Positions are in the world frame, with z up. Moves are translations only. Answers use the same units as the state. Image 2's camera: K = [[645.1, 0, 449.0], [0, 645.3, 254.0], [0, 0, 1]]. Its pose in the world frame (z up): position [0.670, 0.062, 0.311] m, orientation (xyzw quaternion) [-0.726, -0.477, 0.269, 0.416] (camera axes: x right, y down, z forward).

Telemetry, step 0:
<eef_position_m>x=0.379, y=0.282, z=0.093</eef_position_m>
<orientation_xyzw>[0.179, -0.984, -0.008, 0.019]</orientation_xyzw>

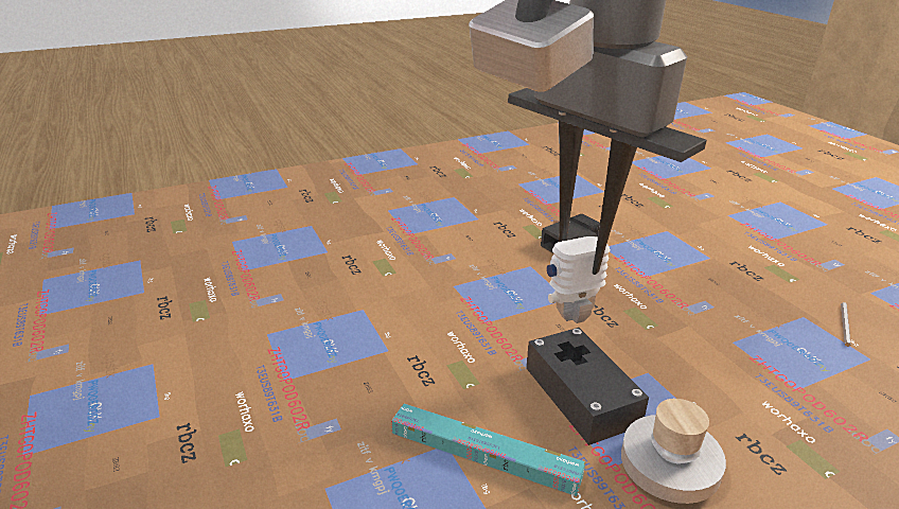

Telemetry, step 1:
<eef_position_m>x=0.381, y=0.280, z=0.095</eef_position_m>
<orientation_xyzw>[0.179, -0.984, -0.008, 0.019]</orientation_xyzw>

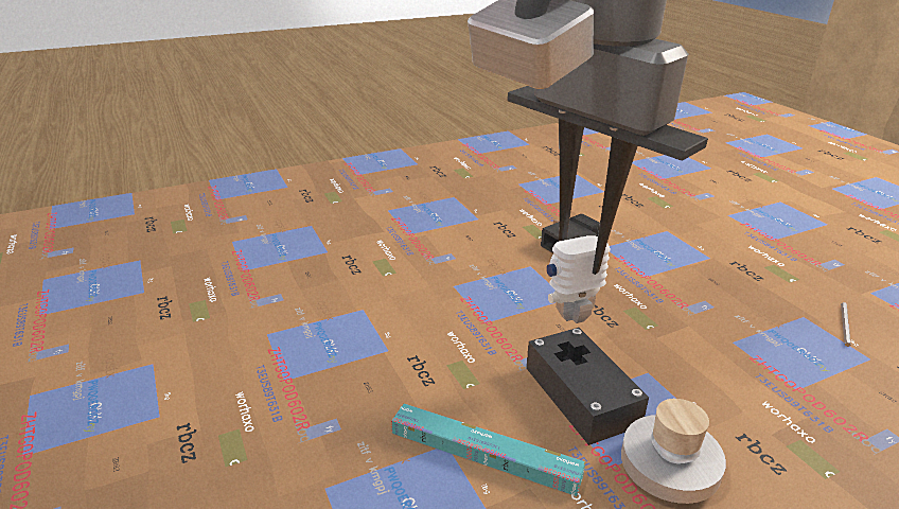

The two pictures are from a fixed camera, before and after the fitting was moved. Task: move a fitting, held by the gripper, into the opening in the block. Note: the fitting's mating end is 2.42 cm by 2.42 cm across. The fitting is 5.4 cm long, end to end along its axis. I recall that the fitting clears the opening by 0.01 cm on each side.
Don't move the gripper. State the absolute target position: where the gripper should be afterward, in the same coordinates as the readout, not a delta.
x=0.381, y=0.280, z=0.095
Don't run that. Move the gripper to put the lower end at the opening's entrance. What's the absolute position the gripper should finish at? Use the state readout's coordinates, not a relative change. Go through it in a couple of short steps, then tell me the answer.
Now at x=0.381, y=0.280, z=0.095
Move by x=0.002, y=0.001, z=-0.030
x: 0.381 + 0.002 = 0.383
y: 0.280 + 0.001 = 0.281
z: 0.095 - 0.030 = 0.065
=> x=0.383, y=0.281, z=0.065
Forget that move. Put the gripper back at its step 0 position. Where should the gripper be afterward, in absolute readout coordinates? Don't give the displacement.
x=0.379, y=0.282, z=0.093
